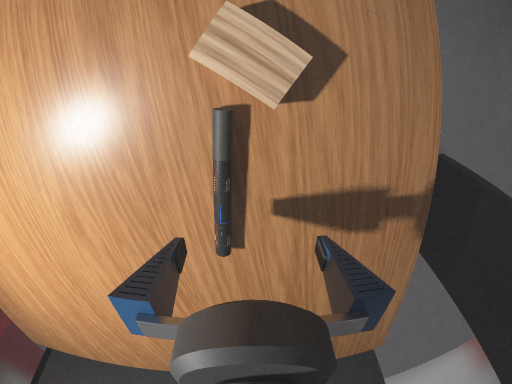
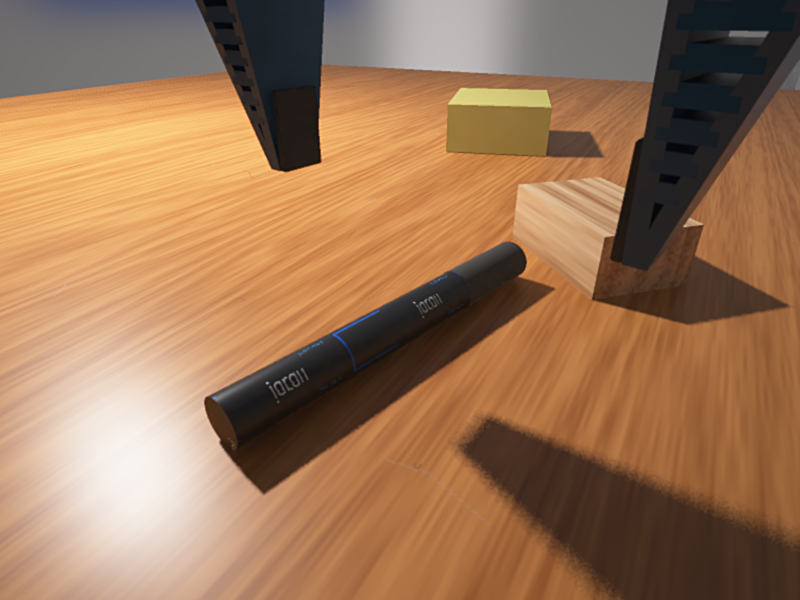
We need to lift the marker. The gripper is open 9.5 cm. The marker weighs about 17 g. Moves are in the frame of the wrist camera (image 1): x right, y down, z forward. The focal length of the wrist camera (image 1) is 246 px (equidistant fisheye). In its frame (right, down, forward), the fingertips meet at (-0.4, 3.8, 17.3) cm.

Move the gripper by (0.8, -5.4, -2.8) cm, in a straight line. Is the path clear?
Yes.

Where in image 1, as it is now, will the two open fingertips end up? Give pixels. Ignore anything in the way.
(184, 166) and (338, 165)

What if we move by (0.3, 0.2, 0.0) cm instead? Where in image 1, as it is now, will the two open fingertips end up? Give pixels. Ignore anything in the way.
(190, 248) and (319, 246)
